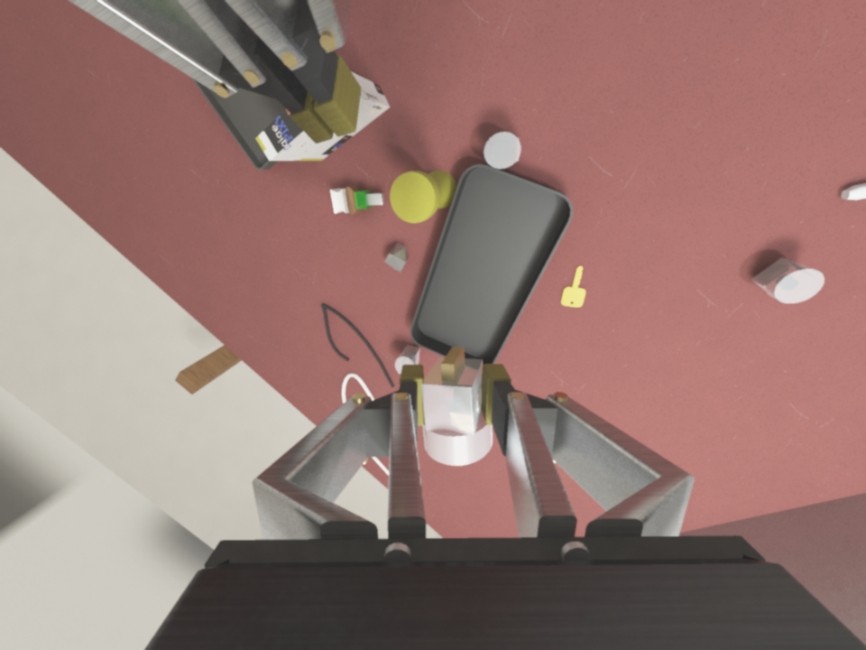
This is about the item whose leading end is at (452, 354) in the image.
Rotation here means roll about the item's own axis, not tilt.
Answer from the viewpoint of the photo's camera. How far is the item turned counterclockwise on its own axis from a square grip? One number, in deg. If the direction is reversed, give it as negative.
-18
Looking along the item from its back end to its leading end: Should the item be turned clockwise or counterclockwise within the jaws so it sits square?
clockwise
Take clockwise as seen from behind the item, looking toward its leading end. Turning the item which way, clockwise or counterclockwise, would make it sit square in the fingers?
clockwise
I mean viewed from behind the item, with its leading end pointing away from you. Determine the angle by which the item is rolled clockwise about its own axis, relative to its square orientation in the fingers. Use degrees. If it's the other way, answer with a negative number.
-18
